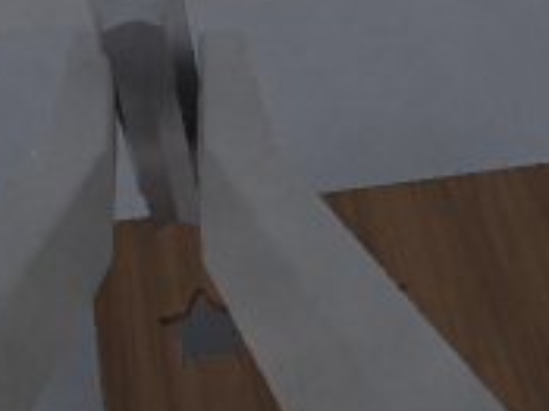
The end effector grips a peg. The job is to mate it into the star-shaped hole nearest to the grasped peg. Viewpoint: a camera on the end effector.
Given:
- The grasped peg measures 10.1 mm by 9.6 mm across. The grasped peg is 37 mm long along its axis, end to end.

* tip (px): [178, 200]
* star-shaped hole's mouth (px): [205, 326]
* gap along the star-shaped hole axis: 23.2 mm
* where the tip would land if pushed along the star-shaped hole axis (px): [187, 299]
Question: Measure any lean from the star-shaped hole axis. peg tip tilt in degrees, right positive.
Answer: 4
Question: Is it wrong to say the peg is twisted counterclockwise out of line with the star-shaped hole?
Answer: Yes
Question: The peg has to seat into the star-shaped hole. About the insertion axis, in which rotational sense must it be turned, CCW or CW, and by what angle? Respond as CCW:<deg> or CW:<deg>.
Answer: CCW:7
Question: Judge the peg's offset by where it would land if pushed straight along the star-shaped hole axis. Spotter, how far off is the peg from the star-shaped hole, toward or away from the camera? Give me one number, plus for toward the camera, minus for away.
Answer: -4.4 mm
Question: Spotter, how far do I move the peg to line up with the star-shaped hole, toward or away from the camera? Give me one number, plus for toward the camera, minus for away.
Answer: +4.4 mm
